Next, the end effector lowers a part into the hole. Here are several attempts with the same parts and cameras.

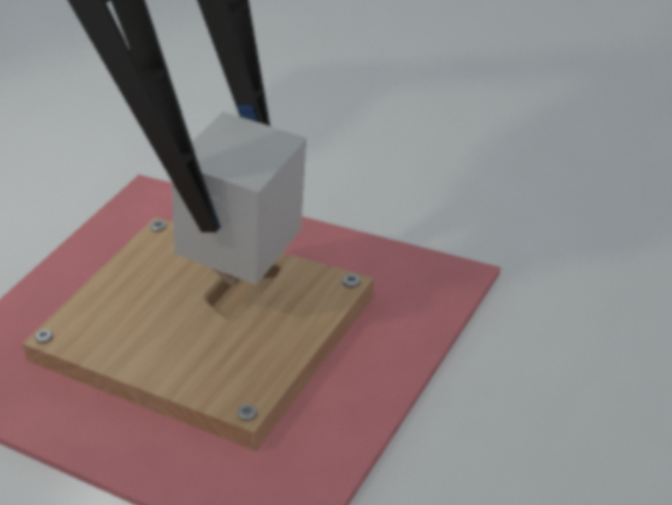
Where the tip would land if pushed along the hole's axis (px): x=241, y=285

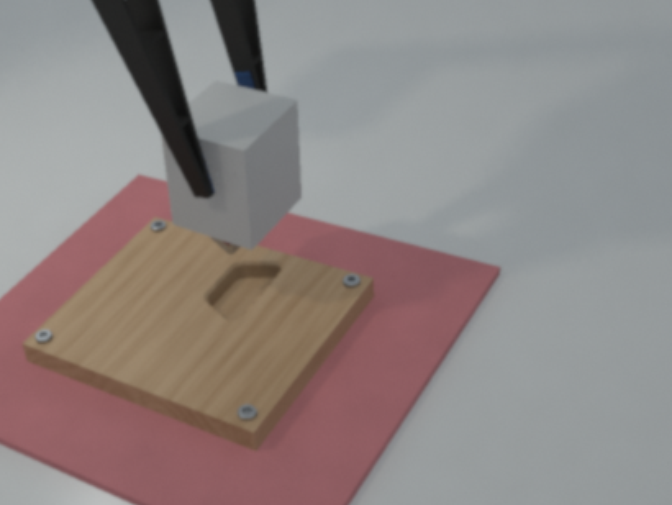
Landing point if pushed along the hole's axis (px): x=245, y=279

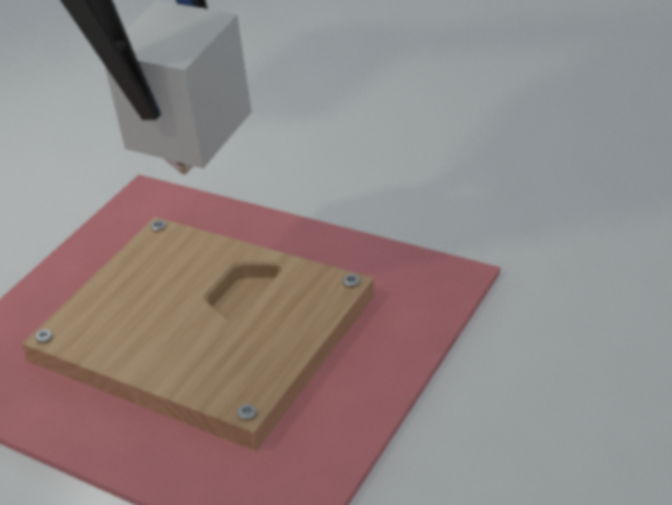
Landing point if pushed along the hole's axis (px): x=207, y=255

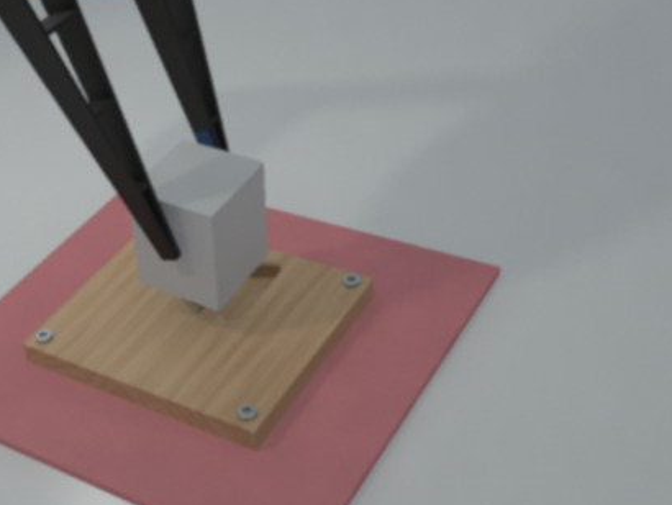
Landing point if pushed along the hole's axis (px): x=207, y=301

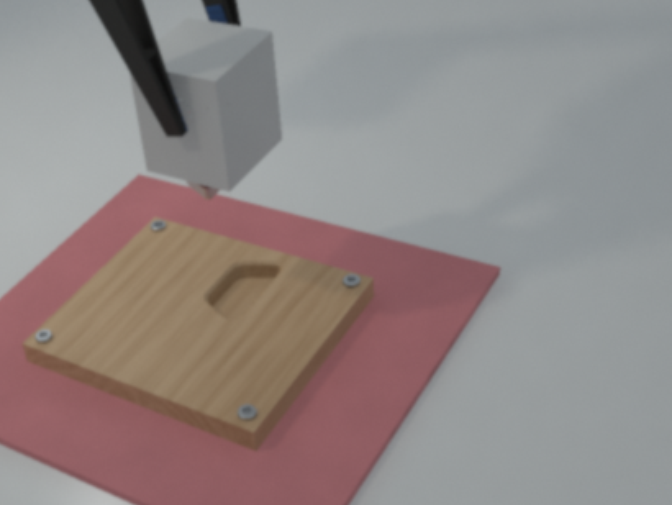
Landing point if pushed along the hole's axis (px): x=233, y=290

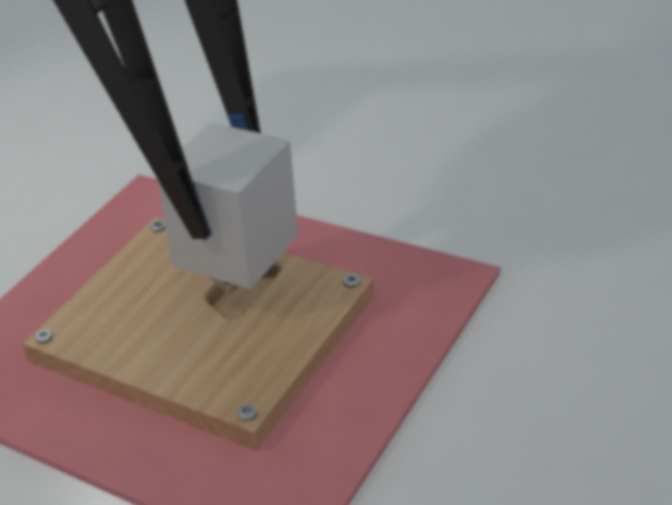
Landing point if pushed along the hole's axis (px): x=240, y=285

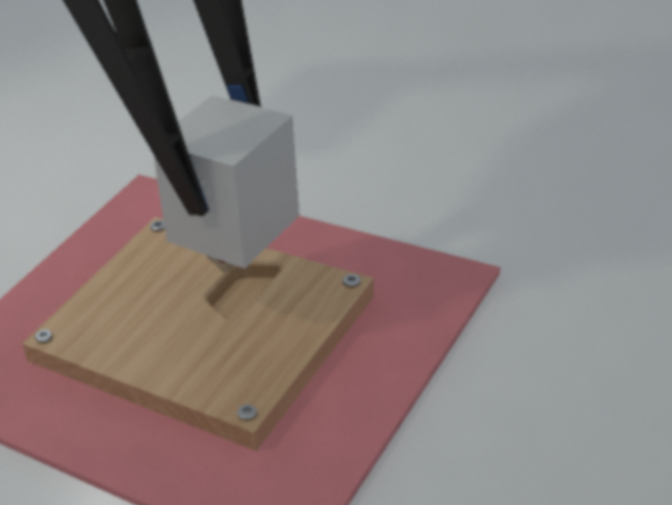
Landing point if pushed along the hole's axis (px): x=242, y=297

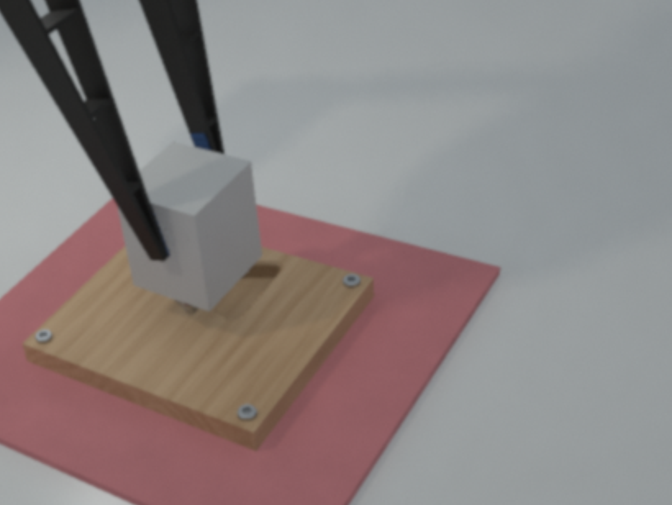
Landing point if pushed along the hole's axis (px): x=203, y=302
